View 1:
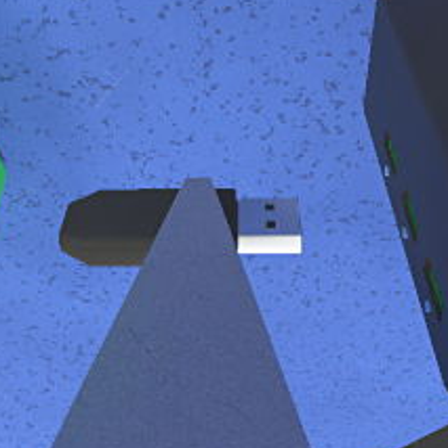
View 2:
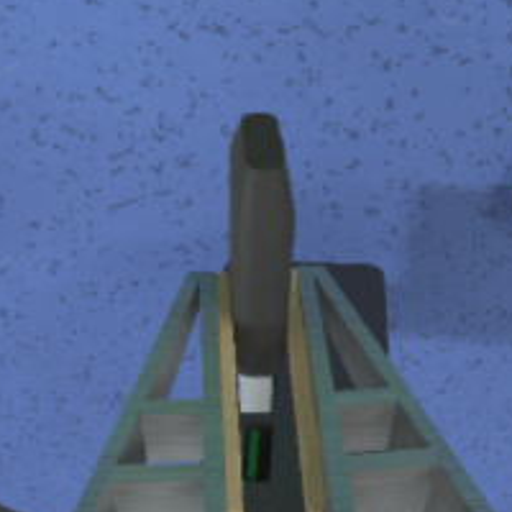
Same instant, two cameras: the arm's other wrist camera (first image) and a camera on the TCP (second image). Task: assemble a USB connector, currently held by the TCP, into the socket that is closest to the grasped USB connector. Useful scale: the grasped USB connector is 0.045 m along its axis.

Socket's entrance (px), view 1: (409,213)
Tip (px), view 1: (299,224)
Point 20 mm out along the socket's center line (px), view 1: (305,218)
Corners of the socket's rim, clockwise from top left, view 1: (404,183), (418,227), (414,245), (401,200)
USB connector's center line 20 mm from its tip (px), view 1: (195,225)
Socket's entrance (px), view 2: (258,451)
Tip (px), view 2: (253,382)
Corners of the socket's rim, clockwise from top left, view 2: (246,421), (273,423), (269,482), (241,481)
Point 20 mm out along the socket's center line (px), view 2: (260,383)
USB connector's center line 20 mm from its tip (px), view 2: (257,290)
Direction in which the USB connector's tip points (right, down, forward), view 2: [0.03, 0.79, 0.62]
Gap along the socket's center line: 21.2 mm
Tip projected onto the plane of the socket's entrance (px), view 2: (252,454)
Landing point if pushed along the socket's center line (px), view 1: (409,219)

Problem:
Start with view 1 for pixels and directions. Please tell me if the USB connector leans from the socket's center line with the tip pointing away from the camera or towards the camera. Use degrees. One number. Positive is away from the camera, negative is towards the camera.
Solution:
-1

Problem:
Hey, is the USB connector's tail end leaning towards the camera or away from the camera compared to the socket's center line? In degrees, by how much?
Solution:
1° away

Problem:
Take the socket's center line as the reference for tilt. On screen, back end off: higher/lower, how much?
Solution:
Higher, 2°

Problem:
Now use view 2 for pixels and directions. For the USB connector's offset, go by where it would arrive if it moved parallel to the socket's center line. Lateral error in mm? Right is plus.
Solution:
-1.0 mm

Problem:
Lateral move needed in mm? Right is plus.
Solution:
1.0 mm
